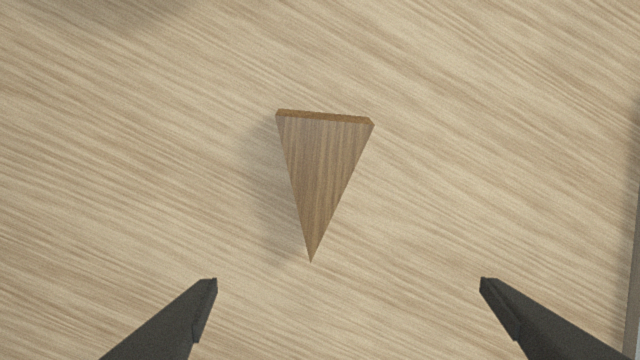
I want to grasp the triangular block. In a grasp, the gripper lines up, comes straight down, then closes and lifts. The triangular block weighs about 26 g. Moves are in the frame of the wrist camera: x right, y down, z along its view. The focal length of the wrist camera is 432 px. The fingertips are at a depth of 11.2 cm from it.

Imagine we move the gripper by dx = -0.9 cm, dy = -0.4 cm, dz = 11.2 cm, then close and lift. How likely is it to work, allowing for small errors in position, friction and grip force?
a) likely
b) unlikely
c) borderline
a

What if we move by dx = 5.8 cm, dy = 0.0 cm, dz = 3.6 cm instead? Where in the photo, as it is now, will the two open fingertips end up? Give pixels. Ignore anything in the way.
[412, 258] and [608, 258]

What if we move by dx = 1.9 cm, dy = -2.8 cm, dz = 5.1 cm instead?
[300, 177] and [479, 177]
